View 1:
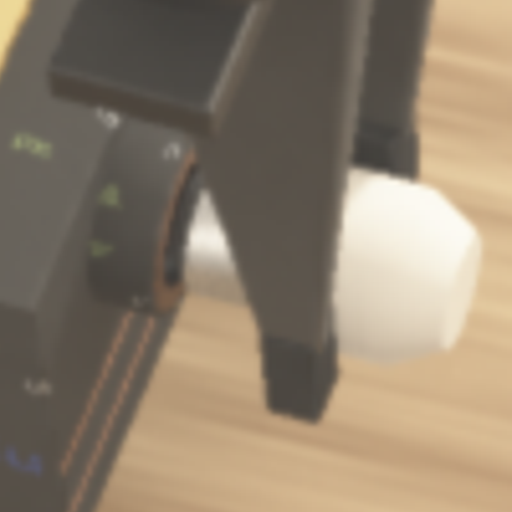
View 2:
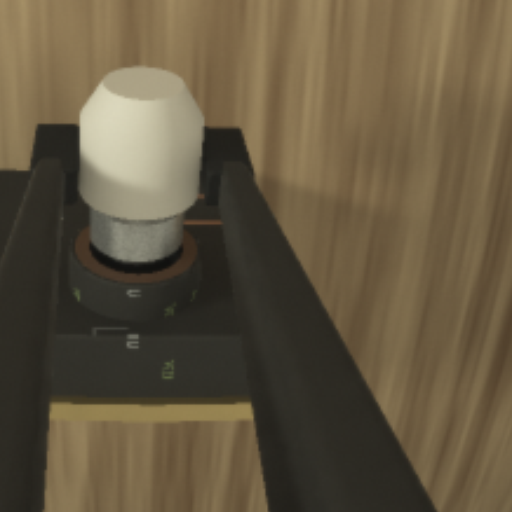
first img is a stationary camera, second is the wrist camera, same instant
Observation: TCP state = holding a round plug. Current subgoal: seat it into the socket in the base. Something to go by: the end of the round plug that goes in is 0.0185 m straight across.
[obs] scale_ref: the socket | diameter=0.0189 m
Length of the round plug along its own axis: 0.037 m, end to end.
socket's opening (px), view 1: (188, 217)
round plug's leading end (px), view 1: (189, 217)
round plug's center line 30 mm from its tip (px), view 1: (411, 278)
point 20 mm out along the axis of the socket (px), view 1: (335, 258)
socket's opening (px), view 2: (136, 247)
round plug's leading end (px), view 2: (135, 246)
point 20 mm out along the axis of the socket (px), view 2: (140, 162)
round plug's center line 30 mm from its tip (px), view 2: (142, 115)
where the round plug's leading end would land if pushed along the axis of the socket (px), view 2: (135, 247)
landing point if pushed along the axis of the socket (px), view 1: (188, 217)
